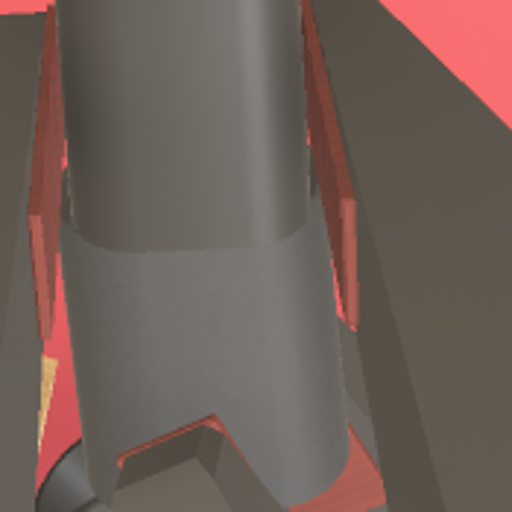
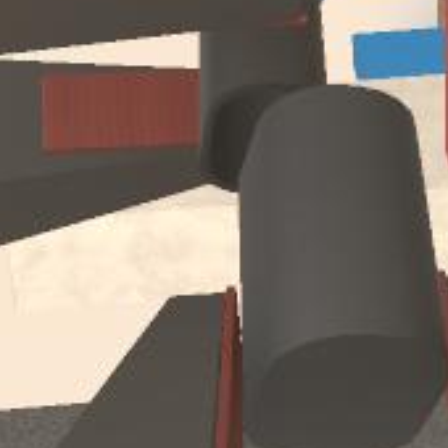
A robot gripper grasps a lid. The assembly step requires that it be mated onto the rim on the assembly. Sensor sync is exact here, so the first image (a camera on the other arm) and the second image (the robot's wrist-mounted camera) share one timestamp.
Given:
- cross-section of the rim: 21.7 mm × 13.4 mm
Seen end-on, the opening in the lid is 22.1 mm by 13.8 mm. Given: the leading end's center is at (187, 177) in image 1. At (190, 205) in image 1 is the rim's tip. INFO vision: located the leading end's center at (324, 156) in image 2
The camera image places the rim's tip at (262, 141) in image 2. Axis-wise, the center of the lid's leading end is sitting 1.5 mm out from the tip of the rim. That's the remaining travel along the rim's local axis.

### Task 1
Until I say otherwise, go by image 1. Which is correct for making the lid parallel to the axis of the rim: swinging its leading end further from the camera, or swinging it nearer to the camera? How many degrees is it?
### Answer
0 degrees

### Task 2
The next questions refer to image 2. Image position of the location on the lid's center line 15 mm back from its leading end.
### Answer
(334, 276)

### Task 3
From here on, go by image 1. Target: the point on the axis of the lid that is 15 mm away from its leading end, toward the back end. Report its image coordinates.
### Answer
(202, 320)

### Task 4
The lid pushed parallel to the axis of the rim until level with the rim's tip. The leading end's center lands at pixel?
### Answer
(186, 162)

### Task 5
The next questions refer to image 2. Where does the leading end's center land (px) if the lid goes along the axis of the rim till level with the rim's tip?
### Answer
(323, 145)

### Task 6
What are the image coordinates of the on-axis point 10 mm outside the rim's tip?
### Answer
(266, 220)

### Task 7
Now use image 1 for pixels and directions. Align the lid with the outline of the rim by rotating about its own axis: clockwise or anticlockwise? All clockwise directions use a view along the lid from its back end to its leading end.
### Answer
Anticlockwise

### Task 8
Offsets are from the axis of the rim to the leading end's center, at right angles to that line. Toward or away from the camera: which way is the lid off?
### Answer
Away from the camera

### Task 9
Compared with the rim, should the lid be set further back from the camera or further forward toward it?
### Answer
Further forward

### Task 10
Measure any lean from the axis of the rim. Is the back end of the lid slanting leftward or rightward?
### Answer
It slants rightward.

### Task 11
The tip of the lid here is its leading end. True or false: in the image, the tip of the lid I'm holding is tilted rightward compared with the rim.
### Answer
False

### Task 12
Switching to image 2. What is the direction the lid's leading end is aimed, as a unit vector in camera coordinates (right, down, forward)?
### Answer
[-0.03, -0.68, 0.73]

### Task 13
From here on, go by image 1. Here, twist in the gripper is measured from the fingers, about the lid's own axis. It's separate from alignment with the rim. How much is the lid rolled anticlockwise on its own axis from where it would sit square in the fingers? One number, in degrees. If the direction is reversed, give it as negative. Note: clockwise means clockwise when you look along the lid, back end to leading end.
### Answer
-16

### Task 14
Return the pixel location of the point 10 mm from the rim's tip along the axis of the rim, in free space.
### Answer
(196, 305)

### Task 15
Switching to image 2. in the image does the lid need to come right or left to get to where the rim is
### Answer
left

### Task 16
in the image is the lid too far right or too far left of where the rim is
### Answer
too far right
